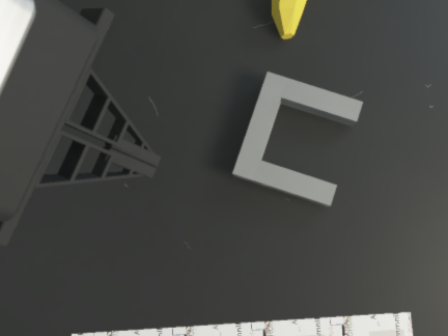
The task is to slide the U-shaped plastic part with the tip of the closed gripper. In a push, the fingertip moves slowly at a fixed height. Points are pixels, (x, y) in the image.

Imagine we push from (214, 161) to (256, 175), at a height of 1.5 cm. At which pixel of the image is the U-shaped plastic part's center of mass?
(288, 136)

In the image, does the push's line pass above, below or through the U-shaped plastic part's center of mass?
Below it

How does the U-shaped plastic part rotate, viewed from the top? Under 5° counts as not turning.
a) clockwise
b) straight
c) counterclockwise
c
